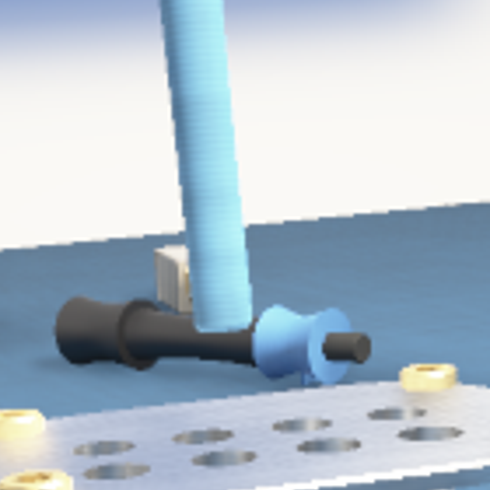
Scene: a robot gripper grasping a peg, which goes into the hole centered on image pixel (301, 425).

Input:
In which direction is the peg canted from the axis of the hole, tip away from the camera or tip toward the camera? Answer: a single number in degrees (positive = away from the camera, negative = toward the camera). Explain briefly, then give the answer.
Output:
If it were straight, the peg would be seen about 82° from end-on
It's seen about 85° from end-on
Its upper end leans 85 - 82 = 3° away from the camera, so its tip points toward the camera
=> -3
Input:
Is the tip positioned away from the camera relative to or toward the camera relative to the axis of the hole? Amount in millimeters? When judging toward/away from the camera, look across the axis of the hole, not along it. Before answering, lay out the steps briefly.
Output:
Tip at [224, 330], hole at [301, 425]
Gap along the axis ≈ 9.4 mm
Pushed straight in, it lands at [231, 432]
Its miss has a component of 2.3 px toward the camera
Scale that way ≈ 2.32 px/mm
Offset = 2.3 / 2.32 = 1.0 mm
=> 1.0 mm toward
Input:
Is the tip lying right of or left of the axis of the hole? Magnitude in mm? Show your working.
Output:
Tip at [224, 330], hole at [301, 425]
Gap along the axis ≈ 9.4 mm
Pushed straight in, it lands at [231, 432]
Its miss has a component of 69.4 px left
Scale that way ≈ 10.73 px/mm
Offset = 69.4 / 10.73 = 6.5 mm
=> 6.5 mm left
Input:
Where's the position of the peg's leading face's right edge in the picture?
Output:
[247, 327]
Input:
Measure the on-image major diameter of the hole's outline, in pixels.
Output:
62
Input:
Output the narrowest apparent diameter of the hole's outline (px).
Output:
13
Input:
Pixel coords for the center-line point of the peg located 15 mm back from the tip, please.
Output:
[206, 156]
